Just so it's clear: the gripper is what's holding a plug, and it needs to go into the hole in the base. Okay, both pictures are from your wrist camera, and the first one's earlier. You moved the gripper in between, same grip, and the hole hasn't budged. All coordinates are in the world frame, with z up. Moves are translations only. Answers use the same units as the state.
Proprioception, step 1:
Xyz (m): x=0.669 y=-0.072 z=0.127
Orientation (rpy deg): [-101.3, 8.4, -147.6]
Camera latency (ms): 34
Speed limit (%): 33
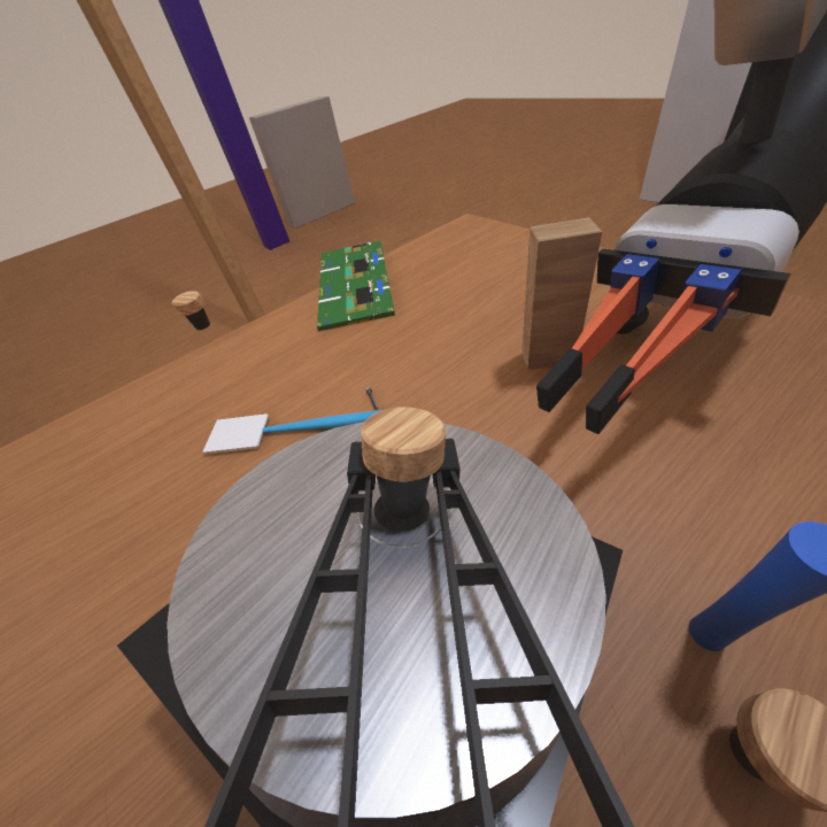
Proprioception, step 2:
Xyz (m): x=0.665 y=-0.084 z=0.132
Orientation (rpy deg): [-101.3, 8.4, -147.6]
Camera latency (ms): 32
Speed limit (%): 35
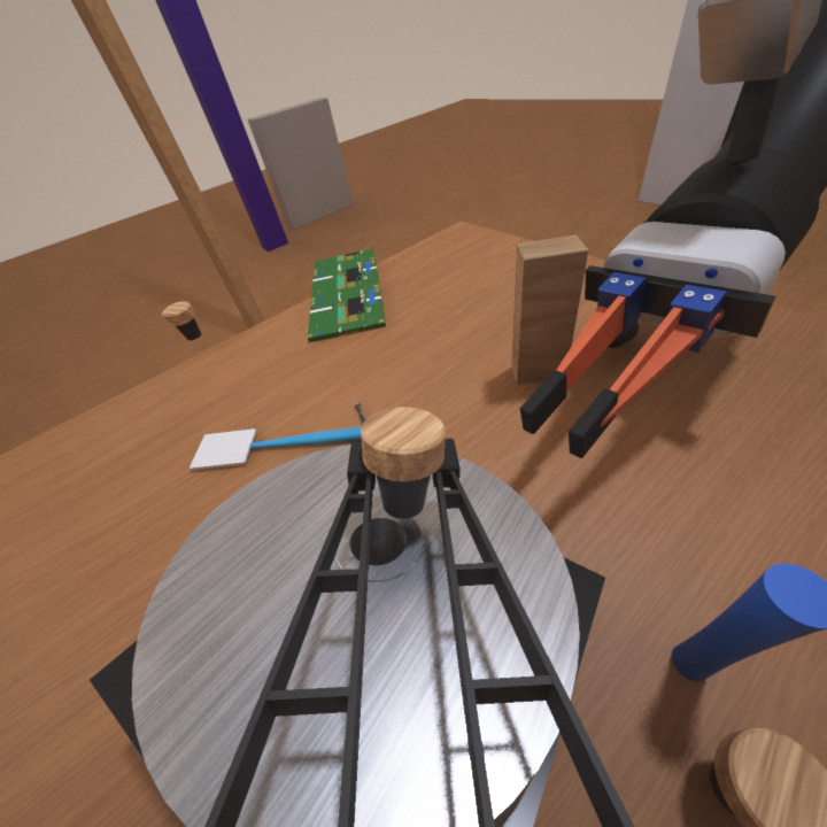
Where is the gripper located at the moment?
x=0.665 y=-0.084 z=0.132

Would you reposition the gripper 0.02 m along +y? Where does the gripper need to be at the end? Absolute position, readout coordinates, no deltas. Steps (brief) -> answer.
Now at x=0.665 y=-0.084 z=0.132
Move by x=0.000 y=0.020 z=0.000
x: 0.665 + 0.000 = 0.665
y: -0.084 + 0.020 = -0.064
z: 0.132 + 0.000 = 0.132
Answer: x=0.665 y=-0.064 z=0.132

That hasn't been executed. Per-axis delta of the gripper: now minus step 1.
x=-0.004 y=-0.012 z=0.005
